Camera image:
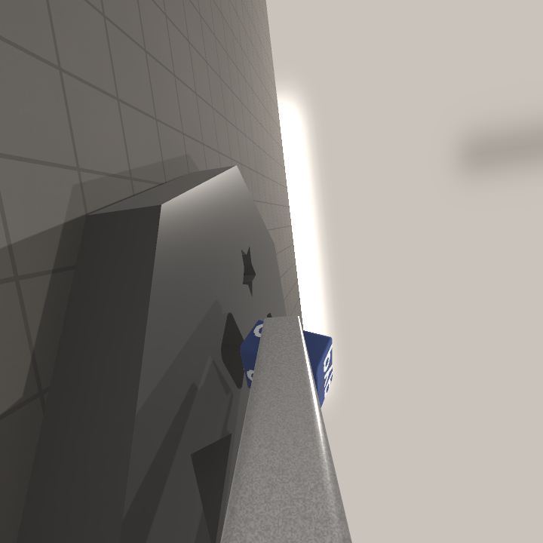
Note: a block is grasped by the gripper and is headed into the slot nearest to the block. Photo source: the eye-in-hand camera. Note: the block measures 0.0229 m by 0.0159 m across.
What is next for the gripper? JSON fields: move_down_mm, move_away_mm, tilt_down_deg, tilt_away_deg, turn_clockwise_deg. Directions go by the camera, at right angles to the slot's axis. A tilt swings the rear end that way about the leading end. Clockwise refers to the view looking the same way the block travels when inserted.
{"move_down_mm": -1.3, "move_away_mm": 3.2, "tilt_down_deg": -17, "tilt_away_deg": 9, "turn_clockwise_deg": -11}
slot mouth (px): [235, 351]
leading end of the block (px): [253, 353]
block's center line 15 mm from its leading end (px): [291, 364]
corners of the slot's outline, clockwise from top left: [228, 307], [247, 348], [241, 394], [219, 355]
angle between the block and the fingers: 65°
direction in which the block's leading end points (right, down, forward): [-0.90, -0.17, 0.40]
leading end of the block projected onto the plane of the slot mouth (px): [232, 355]
